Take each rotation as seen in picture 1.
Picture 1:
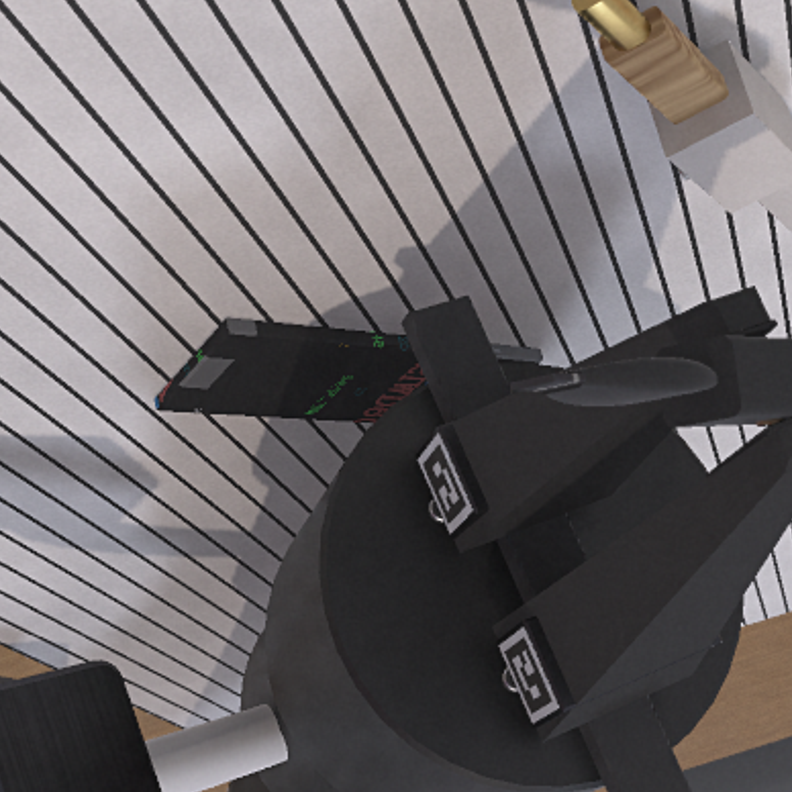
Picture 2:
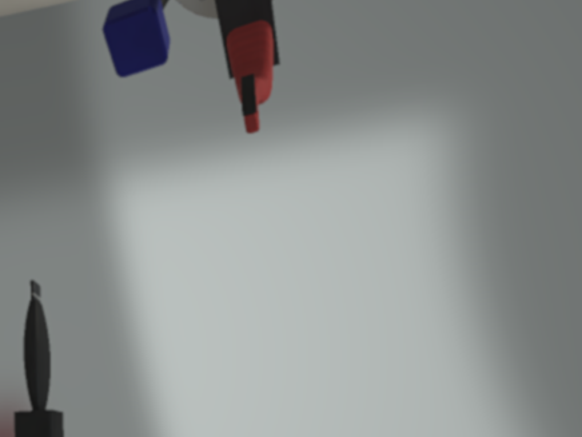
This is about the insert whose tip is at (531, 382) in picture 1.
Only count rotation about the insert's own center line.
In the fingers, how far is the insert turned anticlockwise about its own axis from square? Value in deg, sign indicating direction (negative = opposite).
-17
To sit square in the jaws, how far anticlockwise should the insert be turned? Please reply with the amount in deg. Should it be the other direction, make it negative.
17
